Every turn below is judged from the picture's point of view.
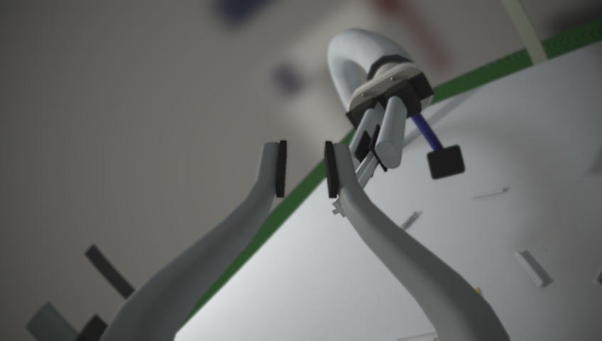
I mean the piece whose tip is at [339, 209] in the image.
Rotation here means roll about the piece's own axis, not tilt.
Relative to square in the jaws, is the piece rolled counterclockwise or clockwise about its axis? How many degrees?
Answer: counterclockwise, 10 degrees
